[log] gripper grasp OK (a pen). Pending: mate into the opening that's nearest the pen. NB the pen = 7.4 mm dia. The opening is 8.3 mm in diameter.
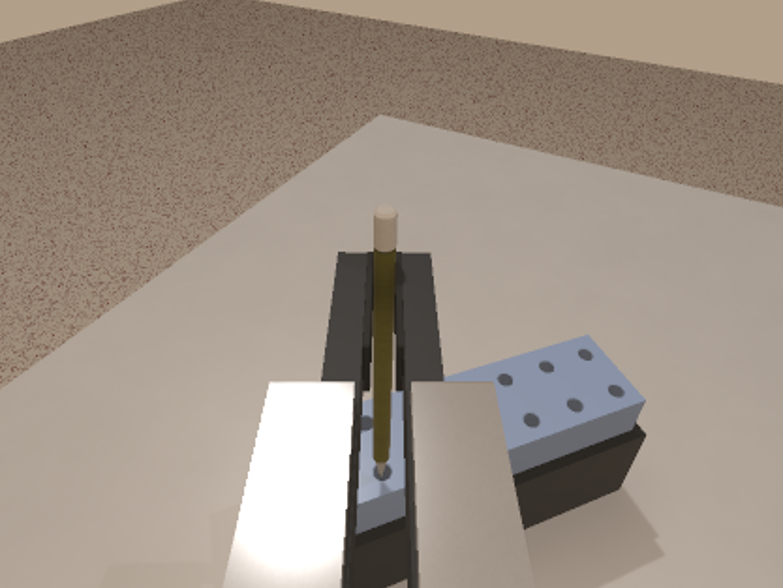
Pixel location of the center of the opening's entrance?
(382, 471)
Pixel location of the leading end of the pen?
(380, 476)
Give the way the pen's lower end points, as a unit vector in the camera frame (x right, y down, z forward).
[-0.04, 0.84, 0.54]
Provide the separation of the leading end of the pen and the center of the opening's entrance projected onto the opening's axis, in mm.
2
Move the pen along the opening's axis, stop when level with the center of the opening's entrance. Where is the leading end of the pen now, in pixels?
(380, 478)
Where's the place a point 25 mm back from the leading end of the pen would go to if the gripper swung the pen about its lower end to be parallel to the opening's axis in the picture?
(381, 444)
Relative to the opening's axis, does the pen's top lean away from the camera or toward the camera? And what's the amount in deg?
2 degrees away
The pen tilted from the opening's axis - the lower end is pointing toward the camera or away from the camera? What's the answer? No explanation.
toward
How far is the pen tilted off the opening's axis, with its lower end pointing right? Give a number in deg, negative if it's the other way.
0
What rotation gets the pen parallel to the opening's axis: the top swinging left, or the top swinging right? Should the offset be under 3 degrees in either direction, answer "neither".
neither
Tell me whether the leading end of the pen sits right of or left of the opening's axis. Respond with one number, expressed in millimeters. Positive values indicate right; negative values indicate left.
-1
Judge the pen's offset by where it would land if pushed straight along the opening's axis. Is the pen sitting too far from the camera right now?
No
